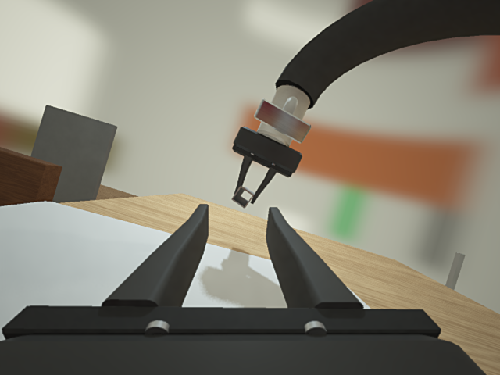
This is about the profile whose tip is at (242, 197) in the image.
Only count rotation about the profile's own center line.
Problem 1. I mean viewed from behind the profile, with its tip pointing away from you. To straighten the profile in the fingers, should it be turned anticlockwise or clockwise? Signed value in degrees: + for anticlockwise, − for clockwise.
-9
